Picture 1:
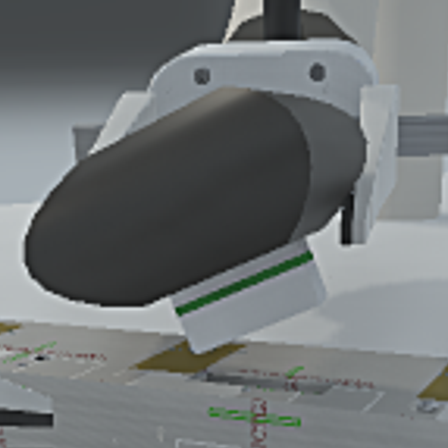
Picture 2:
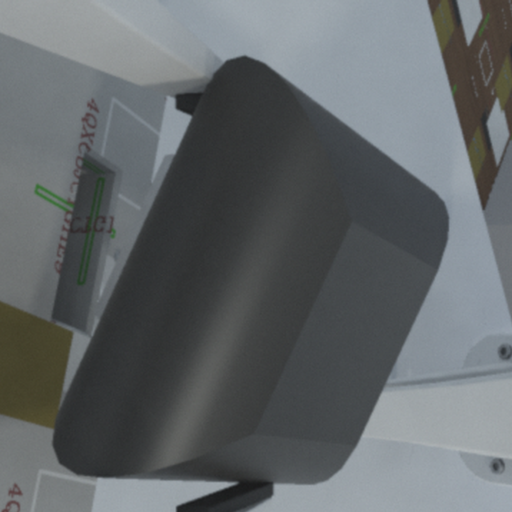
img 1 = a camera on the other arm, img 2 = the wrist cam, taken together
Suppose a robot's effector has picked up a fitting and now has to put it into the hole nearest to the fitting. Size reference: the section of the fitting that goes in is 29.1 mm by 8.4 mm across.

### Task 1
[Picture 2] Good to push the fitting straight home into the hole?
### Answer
No. Swing the fitting's tail end 22° up in the image and 8° farther from the camera, pivoting on its leading end. Roll it 8° clockwise, as seen from its tail end. Then slide it straight in.

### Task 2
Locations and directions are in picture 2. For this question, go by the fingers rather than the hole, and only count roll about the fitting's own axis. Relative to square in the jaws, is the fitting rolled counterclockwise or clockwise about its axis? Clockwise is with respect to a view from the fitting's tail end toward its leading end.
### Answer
Clockwise

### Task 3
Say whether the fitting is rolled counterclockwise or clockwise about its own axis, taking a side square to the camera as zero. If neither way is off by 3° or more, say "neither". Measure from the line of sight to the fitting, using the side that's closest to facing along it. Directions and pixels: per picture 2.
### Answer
Counterclockwise
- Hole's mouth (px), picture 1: (260, 380)
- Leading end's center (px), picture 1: (261, 327)
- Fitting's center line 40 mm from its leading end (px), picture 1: (185, 141)
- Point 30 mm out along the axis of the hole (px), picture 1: (260, 236)
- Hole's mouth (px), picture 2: (88, 242)
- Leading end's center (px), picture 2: (144, 239)
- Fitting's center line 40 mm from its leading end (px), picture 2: (335, 335)
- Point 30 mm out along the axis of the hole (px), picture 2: (242, 236)
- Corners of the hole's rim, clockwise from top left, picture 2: (87, 151), (119, 172), (89, 332), (54, 317)
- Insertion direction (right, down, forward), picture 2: [-0.94, 0.00, 0.35]
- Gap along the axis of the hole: 11 mm
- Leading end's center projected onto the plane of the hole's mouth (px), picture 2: (88, 241)
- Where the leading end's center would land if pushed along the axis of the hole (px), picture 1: (261, 380)
